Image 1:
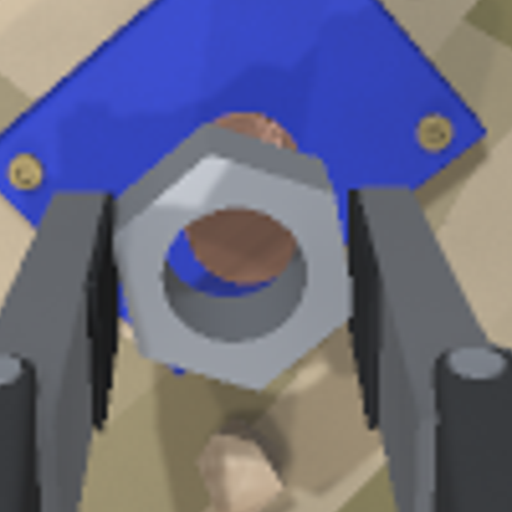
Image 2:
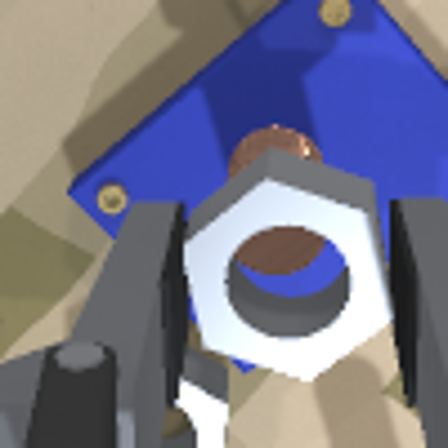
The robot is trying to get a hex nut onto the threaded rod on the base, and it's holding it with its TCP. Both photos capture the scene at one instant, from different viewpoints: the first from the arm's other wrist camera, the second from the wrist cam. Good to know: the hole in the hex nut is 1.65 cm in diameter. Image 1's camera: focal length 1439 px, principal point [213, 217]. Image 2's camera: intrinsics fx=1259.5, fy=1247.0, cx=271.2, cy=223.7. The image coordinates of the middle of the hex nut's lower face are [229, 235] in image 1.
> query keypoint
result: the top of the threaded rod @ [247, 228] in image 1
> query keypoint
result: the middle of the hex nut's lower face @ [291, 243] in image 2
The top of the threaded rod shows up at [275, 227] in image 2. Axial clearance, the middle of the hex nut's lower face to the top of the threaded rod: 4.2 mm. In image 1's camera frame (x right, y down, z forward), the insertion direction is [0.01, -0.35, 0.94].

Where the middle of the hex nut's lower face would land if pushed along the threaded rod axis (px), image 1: [229, 223]
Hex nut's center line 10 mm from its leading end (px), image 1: [233, 264]
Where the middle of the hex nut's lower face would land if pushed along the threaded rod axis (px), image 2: [291, 233]
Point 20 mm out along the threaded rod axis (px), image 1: [249, 292]
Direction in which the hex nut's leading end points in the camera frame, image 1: [-0.03, -0.33, 0.94]
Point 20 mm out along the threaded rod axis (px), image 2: [275, 282]
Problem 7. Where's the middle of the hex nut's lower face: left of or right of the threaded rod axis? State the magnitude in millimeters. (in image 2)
Right, 2 mm
